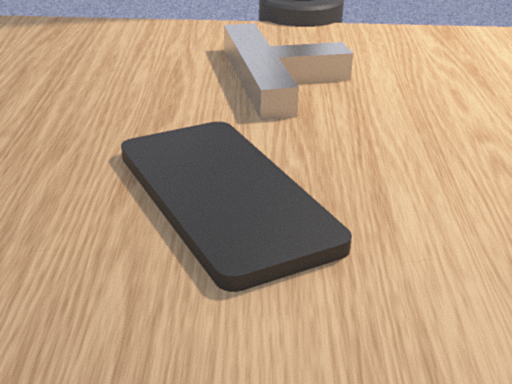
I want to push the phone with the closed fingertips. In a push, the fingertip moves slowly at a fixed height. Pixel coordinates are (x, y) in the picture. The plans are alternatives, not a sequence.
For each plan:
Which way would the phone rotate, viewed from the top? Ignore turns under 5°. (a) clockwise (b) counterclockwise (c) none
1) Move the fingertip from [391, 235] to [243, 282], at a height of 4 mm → a
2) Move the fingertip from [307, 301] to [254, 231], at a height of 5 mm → c
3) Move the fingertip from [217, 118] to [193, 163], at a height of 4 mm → b
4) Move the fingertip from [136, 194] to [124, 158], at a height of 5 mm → c
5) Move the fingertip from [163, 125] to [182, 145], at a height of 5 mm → c
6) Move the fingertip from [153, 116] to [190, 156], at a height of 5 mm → c
